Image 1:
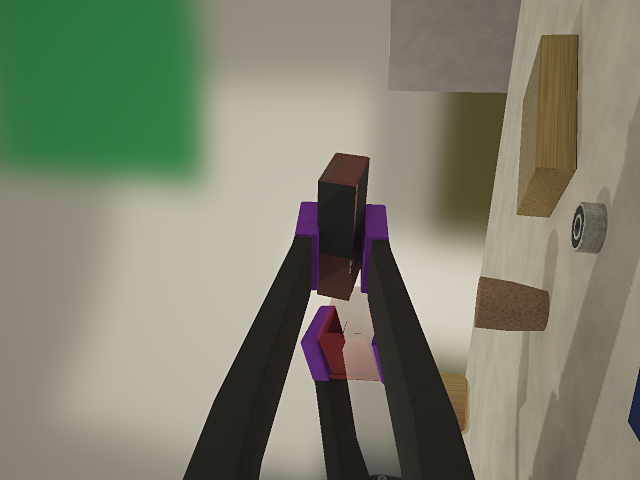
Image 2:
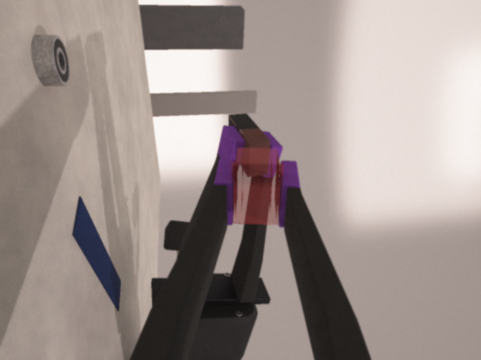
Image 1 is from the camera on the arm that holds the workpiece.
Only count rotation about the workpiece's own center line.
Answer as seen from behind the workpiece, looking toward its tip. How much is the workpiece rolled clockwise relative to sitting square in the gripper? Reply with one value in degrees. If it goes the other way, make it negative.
13
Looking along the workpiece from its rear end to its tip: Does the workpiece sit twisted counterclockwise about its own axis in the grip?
No
